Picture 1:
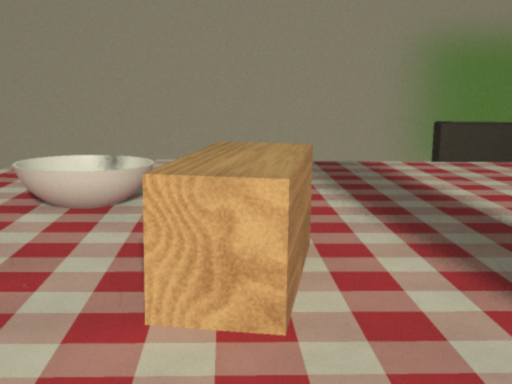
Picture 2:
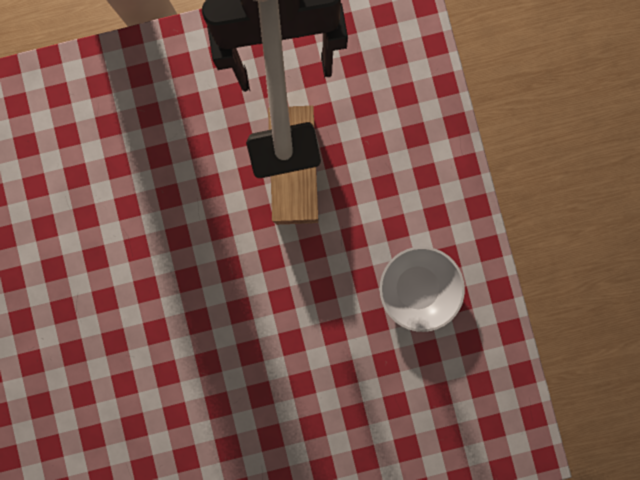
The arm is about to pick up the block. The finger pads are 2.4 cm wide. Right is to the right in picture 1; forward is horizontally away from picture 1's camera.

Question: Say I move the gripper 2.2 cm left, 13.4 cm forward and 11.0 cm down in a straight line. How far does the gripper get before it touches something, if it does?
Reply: About 14.0 cm
